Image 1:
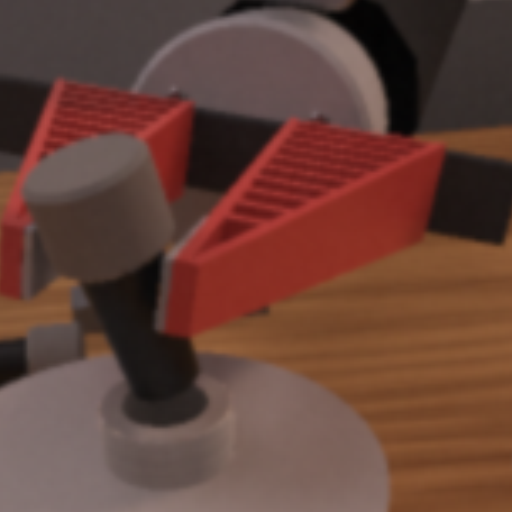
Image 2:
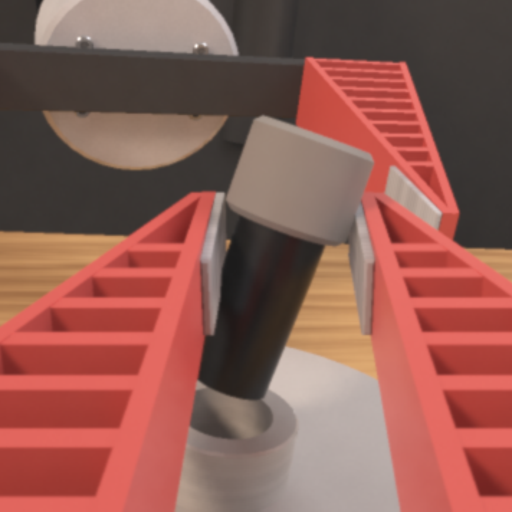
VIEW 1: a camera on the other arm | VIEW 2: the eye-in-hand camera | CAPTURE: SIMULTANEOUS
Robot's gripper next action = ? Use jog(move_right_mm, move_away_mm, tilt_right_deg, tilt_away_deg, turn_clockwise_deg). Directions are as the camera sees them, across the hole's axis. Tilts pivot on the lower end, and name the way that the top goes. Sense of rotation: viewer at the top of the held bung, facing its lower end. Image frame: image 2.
jog(0.4, 0.0, -11, -10, 0)
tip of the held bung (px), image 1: (164, 377)
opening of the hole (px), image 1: (164, 402)
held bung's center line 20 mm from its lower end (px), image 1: (125, 276)
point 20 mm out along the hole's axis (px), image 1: (155, 294)
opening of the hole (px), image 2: (226, 411)
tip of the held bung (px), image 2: (228, 381)
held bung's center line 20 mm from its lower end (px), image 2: (272, 256)
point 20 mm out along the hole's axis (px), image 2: (245, 288)
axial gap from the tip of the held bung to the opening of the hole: 4.9 mm
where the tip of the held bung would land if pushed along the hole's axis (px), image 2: (223, 411)
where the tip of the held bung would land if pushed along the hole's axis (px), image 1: (166, 403)

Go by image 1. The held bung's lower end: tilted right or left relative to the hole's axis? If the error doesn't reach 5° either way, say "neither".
right

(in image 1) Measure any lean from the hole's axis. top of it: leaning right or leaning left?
left

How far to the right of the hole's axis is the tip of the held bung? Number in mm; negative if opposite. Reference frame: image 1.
+0.3
